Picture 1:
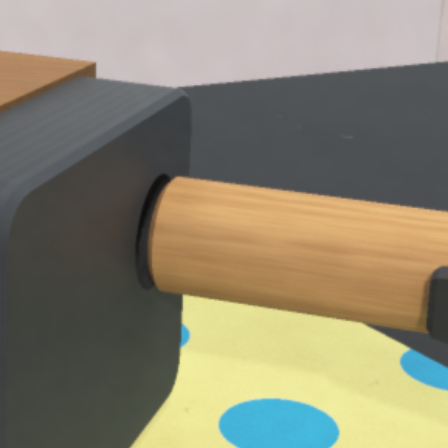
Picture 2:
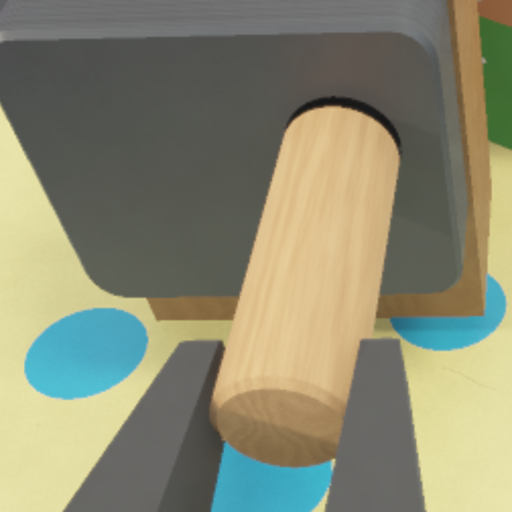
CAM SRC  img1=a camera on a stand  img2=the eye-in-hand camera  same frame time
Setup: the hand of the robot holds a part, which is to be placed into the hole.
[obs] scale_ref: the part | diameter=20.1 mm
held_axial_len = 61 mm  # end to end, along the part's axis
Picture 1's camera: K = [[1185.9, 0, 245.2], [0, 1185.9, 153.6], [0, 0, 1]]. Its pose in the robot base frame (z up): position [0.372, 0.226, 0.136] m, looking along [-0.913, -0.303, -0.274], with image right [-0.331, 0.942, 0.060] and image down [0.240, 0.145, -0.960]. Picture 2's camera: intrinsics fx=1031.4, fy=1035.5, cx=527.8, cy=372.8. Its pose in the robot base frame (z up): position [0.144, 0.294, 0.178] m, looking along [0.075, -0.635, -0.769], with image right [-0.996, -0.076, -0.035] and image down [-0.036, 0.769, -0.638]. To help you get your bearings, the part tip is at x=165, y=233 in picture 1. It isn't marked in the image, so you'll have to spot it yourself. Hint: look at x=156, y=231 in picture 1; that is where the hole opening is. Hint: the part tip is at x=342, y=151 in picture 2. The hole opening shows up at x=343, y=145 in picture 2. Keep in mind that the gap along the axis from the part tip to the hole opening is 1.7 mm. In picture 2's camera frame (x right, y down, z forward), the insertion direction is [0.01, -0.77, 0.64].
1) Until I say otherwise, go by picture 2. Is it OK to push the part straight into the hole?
Yes. It's lined up and straight, so guide it straight in.
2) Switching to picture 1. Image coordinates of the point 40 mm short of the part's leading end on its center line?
x=393, y=266
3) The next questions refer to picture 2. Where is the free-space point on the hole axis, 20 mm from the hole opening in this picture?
x=327, y=223
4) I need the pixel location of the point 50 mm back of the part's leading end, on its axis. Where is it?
x=295, y=371
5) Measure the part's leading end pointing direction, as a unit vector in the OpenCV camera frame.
[0.02, -0.76, 0.65]
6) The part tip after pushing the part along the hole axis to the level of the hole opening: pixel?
x=343, y=145
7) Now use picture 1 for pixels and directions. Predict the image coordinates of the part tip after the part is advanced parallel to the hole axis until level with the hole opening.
x=156, y=231
